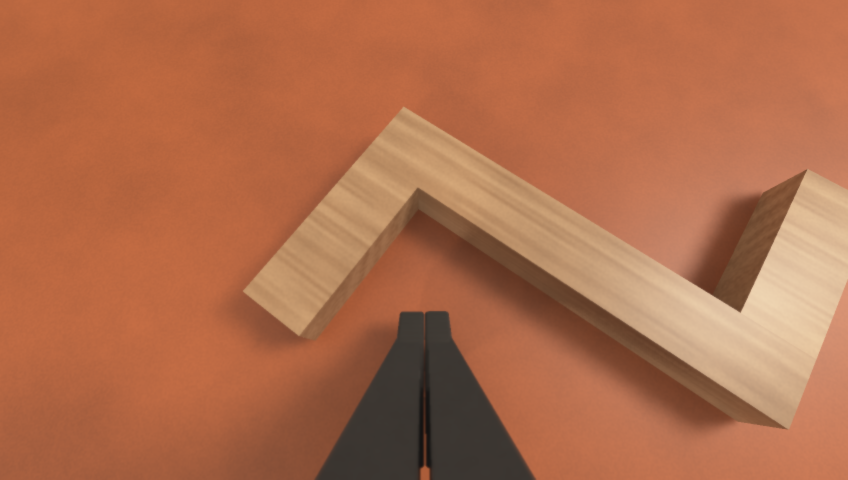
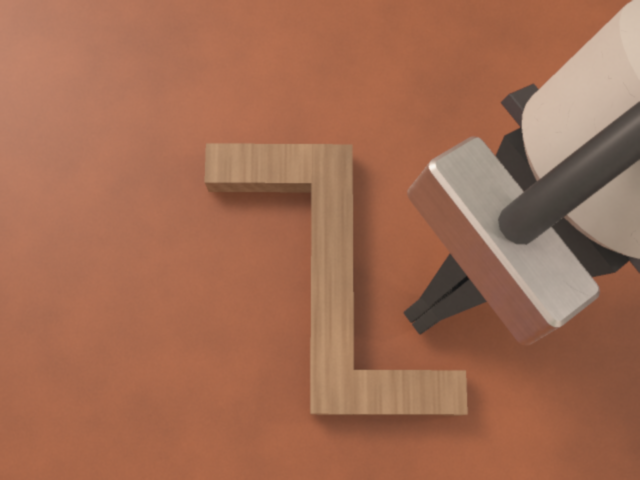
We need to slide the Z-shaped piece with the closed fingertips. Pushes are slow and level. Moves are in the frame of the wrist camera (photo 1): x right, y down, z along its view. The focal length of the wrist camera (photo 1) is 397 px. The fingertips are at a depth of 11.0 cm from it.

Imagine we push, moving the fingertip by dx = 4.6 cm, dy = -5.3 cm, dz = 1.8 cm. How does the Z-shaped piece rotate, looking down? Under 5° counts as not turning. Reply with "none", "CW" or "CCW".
CW
